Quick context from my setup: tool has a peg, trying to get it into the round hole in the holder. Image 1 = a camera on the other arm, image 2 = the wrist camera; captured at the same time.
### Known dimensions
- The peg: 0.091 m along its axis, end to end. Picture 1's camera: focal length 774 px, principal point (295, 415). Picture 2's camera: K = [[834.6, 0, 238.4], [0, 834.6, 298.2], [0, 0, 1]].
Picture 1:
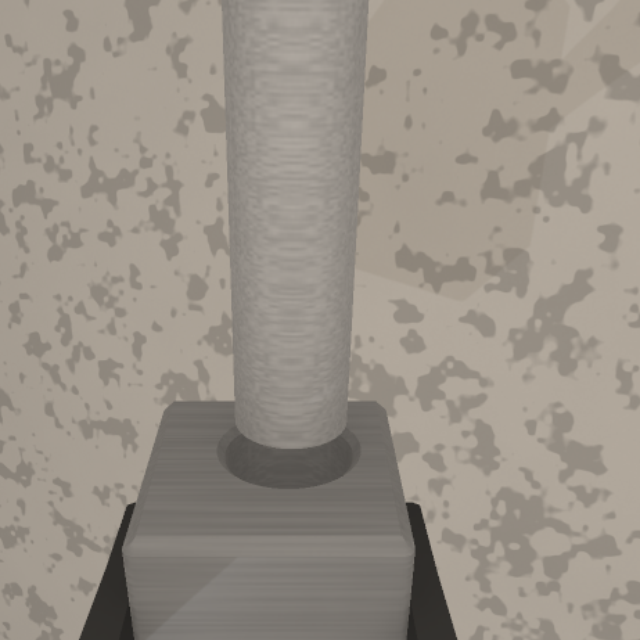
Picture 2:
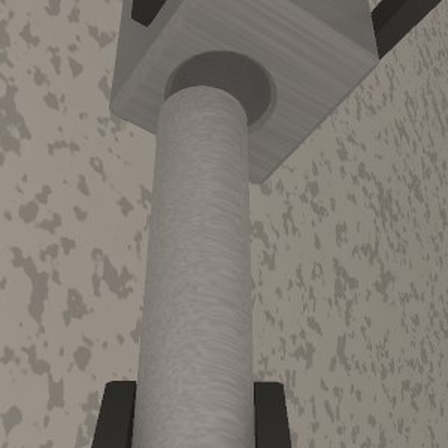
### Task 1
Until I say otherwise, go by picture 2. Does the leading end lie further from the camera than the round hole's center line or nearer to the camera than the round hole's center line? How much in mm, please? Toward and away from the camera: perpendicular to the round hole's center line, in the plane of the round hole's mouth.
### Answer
further, 5.1 mm
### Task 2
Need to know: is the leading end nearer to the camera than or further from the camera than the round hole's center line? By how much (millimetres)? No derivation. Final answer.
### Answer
further, 5.1 mm
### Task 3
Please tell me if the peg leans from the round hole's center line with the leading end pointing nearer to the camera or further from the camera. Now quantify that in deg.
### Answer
further, 1°
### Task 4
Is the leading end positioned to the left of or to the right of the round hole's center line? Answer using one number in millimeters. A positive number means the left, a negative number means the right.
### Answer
3.6
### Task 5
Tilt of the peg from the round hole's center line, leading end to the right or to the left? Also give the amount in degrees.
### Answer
0°
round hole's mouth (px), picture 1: (289, 447)
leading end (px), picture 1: (290, 426)
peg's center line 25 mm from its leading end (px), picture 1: (292, 280)
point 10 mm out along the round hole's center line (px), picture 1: (288, 391)
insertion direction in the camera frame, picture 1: [0.00, 0.87, 0.49]
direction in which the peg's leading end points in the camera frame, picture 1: [-0.01, 0.86, 0.51]
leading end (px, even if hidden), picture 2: (202, 118)
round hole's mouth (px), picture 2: (220, 97)
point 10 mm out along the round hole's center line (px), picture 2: (220, 131)
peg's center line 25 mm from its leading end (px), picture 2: (200, 204)
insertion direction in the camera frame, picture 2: [-0.01, -0.79, 0.61]
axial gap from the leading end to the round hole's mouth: 0.3 mm
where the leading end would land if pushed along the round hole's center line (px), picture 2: (202, 117)
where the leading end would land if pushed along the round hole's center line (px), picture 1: (290, 427)
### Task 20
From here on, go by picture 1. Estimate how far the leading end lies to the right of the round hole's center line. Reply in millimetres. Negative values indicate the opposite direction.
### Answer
0.3
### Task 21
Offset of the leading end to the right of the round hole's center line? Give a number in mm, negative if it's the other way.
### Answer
0.3
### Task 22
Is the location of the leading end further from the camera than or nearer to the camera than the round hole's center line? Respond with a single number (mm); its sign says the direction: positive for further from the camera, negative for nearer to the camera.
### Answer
6.2
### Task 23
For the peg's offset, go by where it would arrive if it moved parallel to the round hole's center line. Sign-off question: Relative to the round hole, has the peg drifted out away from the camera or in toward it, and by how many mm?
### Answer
Out away from the camera, 6.2 mm
